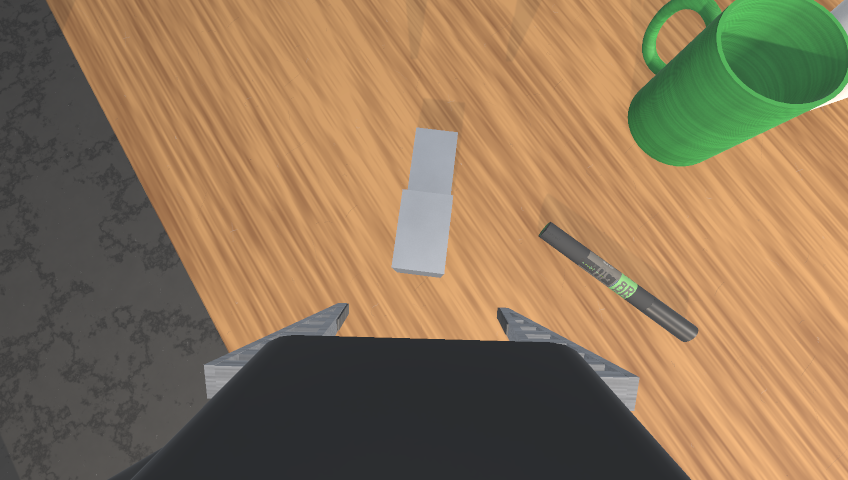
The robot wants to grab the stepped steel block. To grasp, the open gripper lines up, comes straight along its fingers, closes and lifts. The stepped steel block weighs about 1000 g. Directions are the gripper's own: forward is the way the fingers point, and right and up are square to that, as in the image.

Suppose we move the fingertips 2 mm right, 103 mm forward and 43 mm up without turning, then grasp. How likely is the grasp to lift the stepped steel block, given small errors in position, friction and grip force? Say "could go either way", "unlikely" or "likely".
likely

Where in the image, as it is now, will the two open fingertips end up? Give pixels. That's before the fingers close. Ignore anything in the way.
(381, 208) and (476, 210)

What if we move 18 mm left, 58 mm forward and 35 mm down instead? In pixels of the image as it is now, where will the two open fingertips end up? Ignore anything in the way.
(344, 322) and (451, 325)

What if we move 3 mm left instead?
(343, 308) and (491, 312)

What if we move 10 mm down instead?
(349, 326) and (495, 330)

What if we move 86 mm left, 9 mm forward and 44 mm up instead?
(184, 216) and (331, 220)
